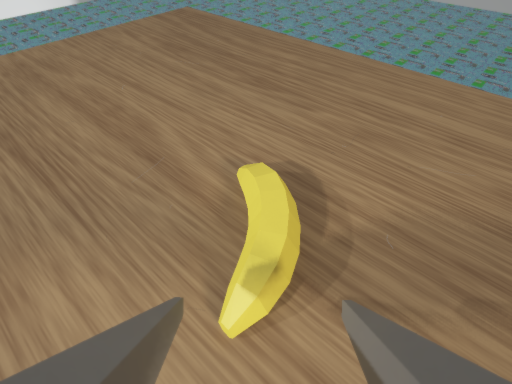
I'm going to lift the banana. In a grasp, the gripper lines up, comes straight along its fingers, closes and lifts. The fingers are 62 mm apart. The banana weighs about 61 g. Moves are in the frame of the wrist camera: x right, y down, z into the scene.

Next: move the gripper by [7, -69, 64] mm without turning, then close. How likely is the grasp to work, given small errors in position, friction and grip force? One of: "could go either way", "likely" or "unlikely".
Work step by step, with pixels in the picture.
Open fingertips: [219, 151] and [323, 151]
Their height above the table: 50 mm
Way in: clear.
Between the pads: nothing. They close 25 mm to the side of it.
Answer: unlikely

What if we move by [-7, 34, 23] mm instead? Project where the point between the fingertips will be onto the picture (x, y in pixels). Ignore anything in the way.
[246, 362]

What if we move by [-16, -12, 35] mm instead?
[229, 257]
